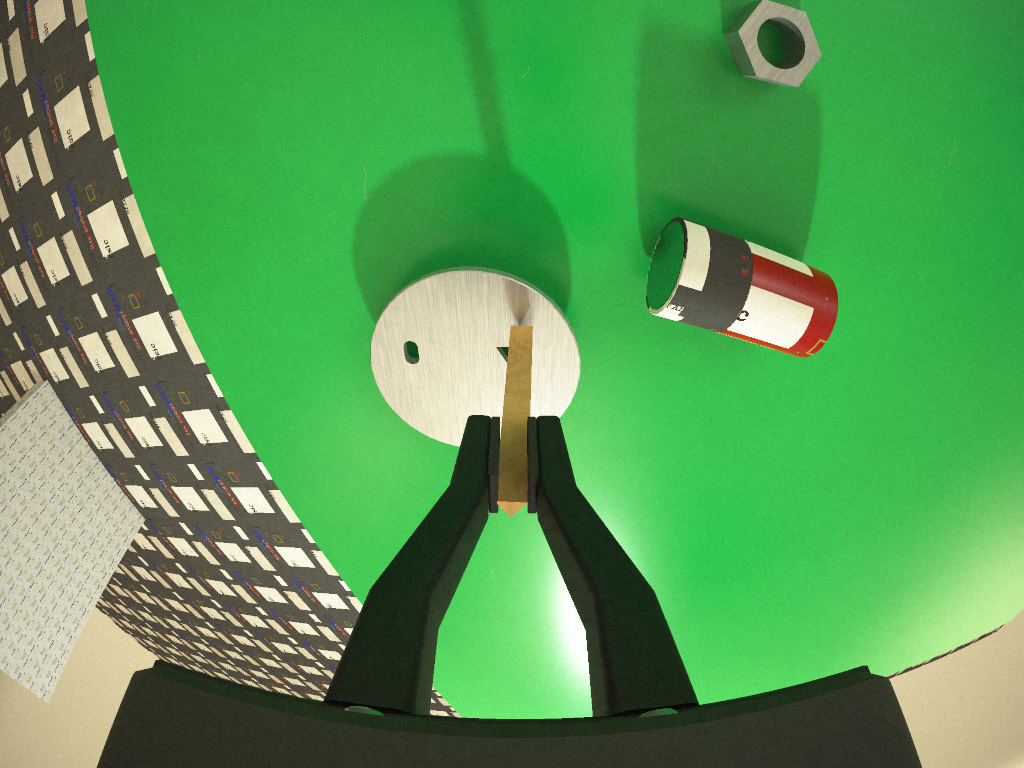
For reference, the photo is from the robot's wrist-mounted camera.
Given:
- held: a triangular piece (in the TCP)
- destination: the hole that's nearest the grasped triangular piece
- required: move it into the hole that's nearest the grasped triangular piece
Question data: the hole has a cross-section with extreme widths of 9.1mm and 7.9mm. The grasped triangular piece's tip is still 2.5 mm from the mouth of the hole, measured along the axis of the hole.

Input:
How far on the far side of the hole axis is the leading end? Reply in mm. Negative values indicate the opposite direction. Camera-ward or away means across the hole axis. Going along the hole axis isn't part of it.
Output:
-10.9
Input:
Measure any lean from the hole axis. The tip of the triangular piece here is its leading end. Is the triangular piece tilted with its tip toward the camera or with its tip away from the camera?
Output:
It's tilted 5.3° with its tip toward the camera.
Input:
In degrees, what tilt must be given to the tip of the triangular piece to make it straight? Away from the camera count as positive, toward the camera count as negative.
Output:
+5.3°
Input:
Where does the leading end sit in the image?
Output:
[521, 331]
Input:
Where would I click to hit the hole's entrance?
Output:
[508, 353]
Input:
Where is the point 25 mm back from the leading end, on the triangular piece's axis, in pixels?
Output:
[518, 379]
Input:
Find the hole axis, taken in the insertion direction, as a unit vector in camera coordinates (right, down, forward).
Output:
[0.06, -0.58, 0.81]
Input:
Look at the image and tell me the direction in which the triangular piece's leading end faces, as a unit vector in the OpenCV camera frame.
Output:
[0.05, -0.65, 0.76]
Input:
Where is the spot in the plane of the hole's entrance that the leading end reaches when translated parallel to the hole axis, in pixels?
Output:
[521, 327]
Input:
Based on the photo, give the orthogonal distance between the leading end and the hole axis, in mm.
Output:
11.5
